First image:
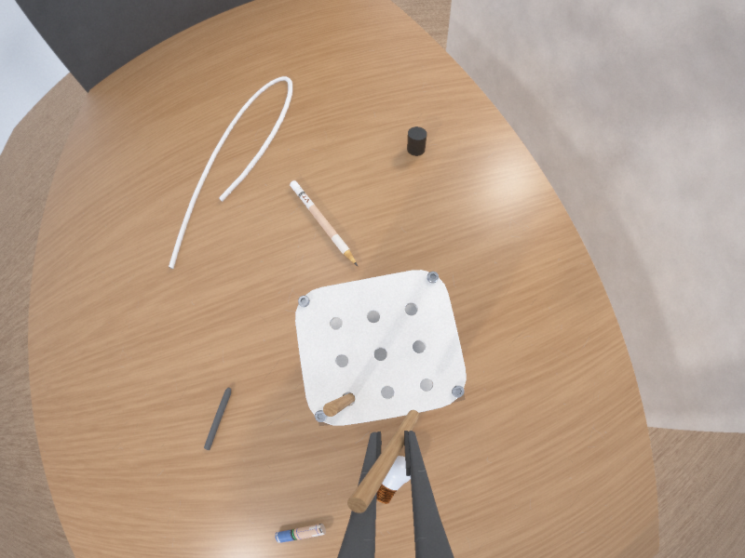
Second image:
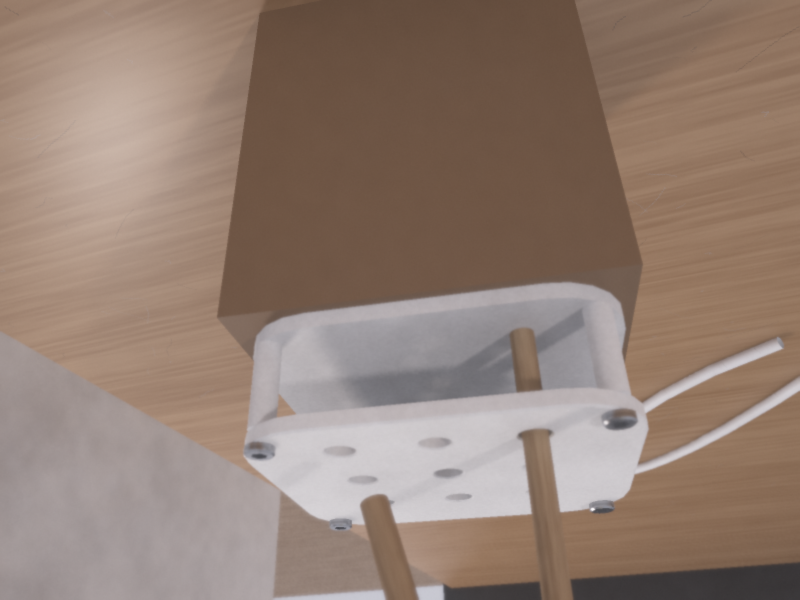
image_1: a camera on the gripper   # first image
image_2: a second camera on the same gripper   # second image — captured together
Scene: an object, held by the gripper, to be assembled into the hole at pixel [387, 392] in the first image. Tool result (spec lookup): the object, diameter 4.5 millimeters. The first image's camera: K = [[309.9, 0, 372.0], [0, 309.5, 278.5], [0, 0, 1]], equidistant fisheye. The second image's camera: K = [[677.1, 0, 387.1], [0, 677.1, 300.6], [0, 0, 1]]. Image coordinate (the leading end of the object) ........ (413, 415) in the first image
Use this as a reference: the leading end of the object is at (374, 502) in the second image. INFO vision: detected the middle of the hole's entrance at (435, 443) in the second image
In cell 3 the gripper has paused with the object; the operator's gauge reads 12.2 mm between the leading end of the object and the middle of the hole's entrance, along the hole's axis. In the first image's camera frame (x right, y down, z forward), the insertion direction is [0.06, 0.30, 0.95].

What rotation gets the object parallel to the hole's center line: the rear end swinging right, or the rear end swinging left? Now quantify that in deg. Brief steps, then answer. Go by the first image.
Tip at (413, 415)
50 mm back along its center line: (372, 481)
If it were straight, that would be at (428, 442)
The difference has a component of 55.6 px left
At about 4.2 px/mm, that's 55.6 / 4.2 = 13.2 mm
Its rear end leans asin(13.2 / 50) = 15° that way, so its tip points right
Final answer: right, 15 degrees
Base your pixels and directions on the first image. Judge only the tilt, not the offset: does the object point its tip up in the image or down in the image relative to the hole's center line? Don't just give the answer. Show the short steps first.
Tip at (413, 415)
50 mm back along its center line: (372, 481)
If it were straight, that would be at (428, 442)
The difference has a component of 42.0 px down in the image
At about 3.79 px/mm, that's 42.0 / 3.79 = 11.1 mm
Its rear end leans asin(11.1 / 50) = 13° that way, so its tip points up in the image
Final answer: up
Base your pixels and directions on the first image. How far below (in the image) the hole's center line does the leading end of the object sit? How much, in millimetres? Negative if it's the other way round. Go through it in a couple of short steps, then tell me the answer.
Tip at (413, 415), hole at (387, 392)
Gap along the axis ≈ 12.2 mm
Pushed straight in, it lands at (411, 411)
Its miss has a component of 19.1 px down in the image
Scale that way ≈ 2.26 px/mm
Offset = 19.1 / 2.26 = 8.5 mm
Final answer: 8.5
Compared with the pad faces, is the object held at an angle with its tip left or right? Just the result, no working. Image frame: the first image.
right
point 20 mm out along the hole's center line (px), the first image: (386, 395)
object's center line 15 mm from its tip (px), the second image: (401, 597)
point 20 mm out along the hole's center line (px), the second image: (441, 565)
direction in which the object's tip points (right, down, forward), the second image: [-0.27, -0.67, 0.69]
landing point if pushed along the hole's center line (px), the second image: (373, 427)
